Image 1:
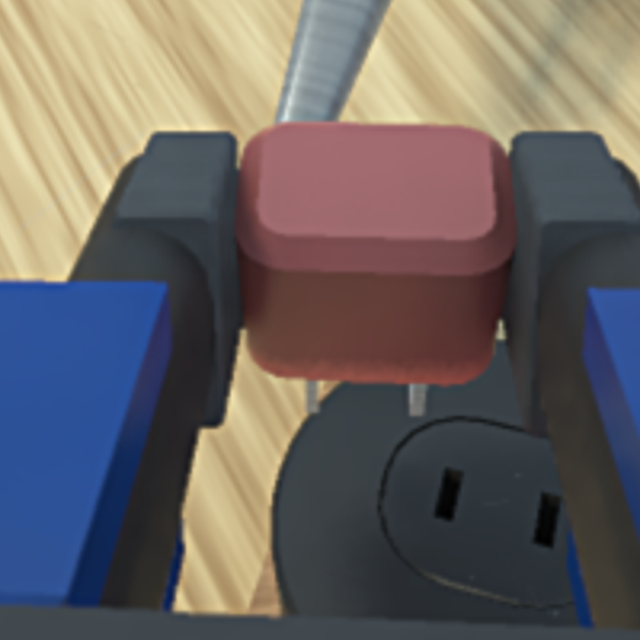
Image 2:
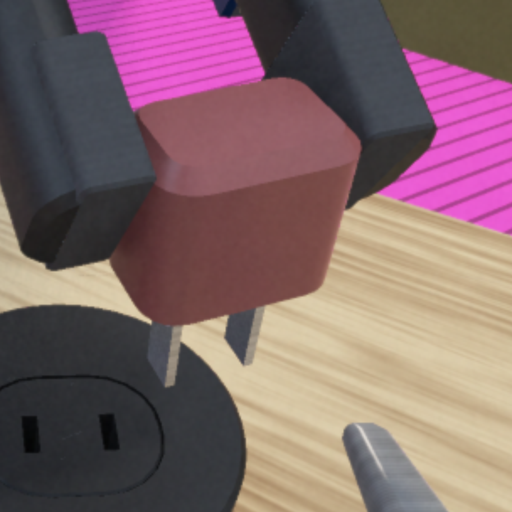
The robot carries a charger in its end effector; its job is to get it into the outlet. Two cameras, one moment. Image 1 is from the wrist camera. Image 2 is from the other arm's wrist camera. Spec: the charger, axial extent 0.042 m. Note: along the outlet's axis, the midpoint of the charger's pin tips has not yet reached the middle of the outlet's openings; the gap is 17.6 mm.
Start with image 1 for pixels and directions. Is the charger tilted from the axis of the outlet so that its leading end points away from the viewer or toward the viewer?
away
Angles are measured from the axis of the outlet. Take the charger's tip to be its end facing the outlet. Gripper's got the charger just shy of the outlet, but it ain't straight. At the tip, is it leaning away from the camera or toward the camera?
Away
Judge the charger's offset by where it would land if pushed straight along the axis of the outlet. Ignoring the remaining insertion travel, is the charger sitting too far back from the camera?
Yes.
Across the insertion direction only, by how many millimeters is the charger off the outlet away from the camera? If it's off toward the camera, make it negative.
+4 mm
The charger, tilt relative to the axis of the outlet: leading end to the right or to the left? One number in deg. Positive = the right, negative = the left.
-3
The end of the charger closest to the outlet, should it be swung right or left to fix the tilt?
It should be swung right.
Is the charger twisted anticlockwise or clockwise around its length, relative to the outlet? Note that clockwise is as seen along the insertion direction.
anticlockwise
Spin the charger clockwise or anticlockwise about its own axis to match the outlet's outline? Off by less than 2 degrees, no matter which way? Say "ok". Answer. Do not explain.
clockwise
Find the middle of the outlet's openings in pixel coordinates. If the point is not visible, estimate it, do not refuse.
(497, 506)
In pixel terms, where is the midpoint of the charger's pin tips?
(363, 392)
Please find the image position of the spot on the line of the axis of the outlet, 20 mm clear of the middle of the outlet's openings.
(508, 424)
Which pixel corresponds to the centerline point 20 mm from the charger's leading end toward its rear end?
(368, 302)
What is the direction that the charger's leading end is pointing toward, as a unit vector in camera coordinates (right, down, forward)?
[0.04, 0.66, 0.75]
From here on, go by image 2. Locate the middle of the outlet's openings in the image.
(70, 432)
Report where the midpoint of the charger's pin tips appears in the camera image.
(199, 362)
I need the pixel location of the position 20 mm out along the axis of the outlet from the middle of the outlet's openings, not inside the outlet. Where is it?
(81, 349)
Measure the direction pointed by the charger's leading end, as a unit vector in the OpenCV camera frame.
[0.00, 0.69, 0.72]
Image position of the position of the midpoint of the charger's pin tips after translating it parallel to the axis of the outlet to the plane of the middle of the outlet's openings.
(180, 434)
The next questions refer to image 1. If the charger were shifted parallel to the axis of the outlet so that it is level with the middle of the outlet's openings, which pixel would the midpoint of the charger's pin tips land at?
(365, 464)
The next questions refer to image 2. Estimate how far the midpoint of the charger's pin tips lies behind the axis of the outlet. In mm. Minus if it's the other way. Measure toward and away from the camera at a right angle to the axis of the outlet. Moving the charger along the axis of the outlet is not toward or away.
4
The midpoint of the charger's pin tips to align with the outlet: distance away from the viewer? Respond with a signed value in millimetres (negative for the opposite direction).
-4
